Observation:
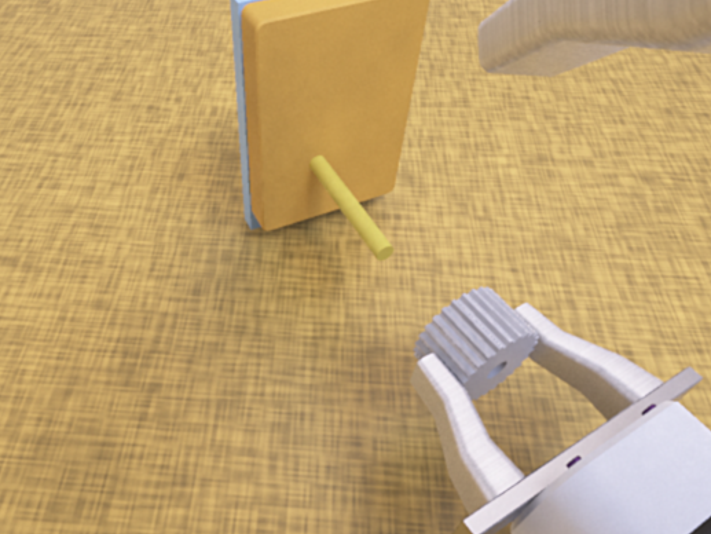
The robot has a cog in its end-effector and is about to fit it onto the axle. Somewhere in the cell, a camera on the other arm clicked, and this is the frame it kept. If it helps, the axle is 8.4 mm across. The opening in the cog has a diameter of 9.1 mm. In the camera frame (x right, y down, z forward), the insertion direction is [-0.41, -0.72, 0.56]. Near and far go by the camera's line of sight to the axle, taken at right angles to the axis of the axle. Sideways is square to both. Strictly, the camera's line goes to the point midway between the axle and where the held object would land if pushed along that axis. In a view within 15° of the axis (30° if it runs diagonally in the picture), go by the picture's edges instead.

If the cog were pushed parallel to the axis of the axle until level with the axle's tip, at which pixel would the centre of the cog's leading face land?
(391, 243)
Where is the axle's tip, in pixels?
(385, 253)
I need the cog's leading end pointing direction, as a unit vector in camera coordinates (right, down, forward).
[-0.52, -0.68, 0.52]
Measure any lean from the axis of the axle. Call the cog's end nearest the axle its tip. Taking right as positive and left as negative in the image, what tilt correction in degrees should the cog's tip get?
6°
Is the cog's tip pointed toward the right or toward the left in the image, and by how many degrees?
Toward the left, 6°
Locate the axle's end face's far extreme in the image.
(388, 257)
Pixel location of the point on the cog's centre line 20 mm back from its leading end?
(489, 362)
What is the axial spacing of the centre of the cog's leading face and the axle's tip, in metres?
0.046 m
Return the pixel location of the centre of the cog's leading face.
(453, 324)
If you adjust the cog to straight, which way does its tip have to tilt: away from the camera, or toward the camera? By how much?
Away from the camera, 4 degrees
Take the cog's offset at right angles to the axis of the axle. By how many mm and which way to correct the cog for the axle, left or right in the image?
5 mm left
